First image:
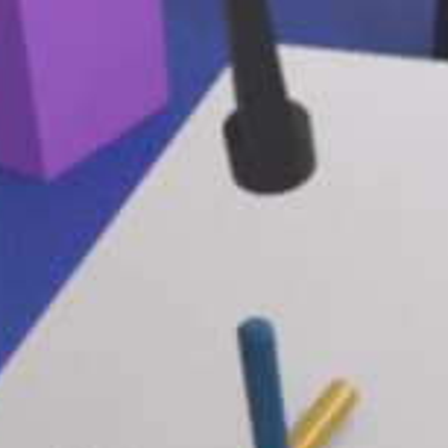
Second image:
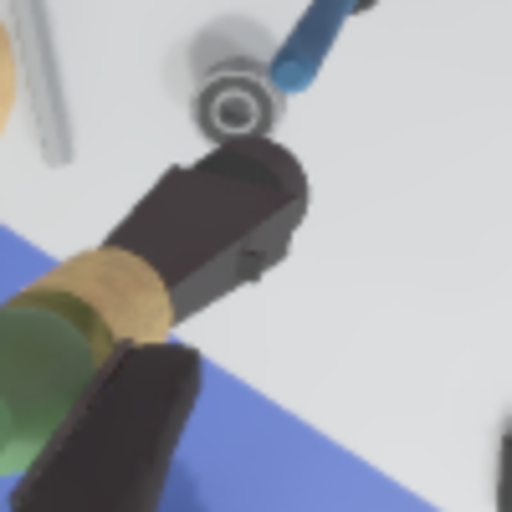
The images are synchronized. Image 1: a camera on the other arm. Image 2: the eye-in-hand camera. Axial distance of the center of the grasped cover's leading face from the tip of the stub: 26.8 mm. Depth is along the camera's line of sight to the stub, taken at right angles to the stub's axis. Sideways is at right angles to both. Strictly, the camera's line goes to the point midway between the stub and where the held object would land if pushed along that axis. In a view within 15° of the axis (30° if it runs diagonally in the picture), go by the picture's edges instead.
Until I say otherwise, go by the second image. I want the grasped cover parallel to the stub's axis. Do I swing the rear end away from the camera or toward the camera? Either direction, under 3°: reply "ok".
ok
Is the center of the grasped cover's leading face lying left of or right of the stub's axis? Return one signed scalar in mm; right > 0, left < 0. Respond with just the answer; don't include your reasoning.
3
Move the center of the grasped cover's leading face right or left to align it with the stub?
Left
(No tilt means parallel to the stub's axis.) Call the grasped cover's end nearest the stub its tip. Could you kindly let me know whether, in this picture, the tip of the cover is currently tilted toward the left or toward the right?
The tip is tilted toward the right.
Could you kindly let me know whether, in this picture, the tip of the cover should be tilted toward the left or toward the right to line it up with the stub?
The tip should be tilted toward the left.
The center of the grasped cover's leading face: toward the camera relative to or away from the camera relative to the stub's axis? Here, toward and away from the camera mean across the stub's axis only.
Away
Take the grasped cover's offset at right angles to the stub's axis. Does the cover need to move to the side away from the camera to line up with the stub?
No
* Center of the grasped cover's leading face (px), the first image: (274, 168)
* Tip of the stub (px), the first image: (254, 323)
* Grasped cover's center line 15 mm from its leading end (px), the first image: (259, 84)
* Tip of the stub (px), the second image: (290, 74)
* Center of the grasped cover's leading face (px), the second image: (253, 191)
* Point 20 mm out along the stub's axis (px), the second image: (263, 119)
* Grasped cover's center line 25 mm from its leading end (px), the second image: (172, 258)
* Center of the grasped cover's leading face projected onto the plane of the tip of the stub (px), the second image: (291, 121)
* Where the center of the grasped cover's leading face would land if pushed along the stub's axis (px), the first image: (290, 311)
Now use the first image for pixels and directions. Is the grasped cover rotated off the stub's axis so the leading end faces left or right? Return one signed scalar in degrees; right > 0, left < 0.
3
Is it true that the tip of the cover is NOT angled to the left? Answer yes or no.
yes
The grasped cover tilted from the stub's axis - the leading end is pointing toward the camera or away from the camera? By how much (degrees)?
8° away
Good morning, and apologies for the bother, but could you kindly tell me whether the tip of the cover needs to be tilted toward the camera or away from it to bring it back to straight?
Toward
